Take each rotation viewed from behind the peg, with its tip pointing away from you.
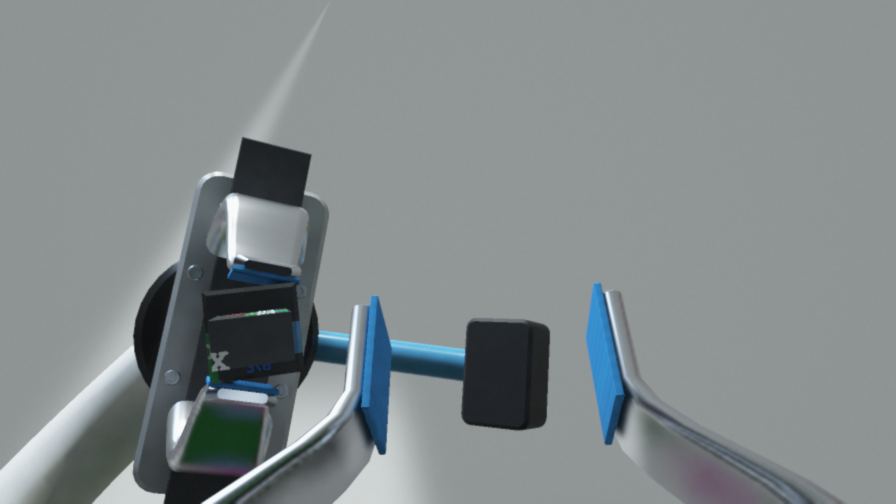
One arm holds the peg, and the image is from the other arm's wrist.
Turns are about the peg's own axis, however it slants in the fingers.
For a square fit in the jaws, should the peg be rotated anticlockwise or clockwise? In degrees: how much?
Anticlockwise, 16°
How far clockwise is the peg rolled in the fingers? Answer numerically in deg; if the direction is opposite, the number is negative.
16
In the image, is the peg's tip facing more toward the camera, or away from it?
Toward
